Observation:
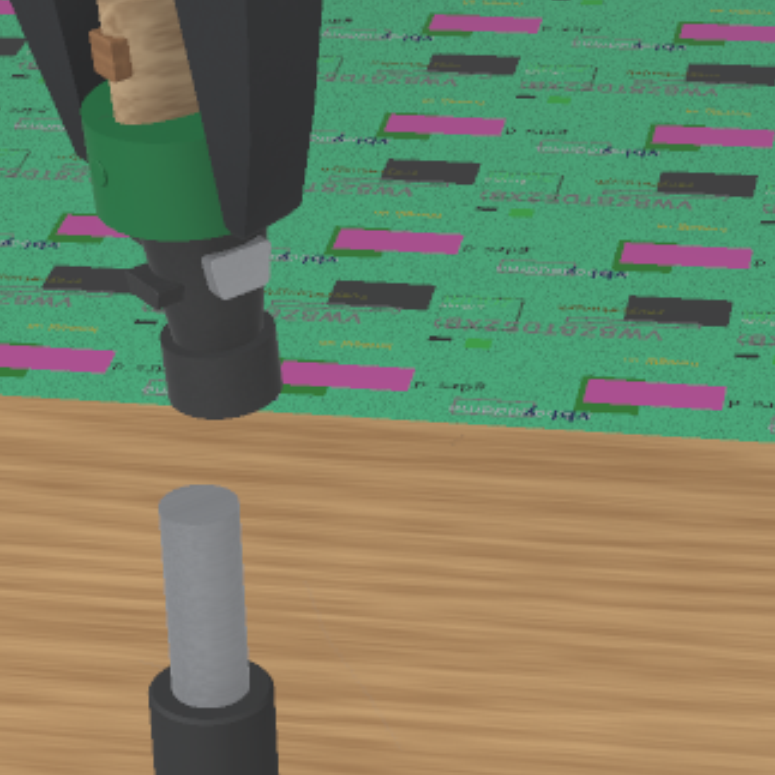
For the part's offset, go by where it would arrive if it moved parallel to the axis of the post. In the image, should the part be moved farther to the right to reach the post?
No
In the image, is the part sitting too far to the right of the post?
Yes
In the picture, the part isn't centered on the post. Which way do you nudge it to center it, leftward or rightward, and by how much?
Leftward, 4.6 mm
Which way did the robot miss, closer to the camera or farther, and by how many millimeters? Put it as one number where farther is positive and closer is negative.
+3.1 mm
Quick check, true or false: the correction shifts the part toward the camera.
True
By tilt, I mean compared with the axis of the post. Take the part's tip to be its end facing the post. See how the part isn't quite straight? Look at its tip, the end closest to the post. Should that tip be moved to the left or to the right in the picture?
Left
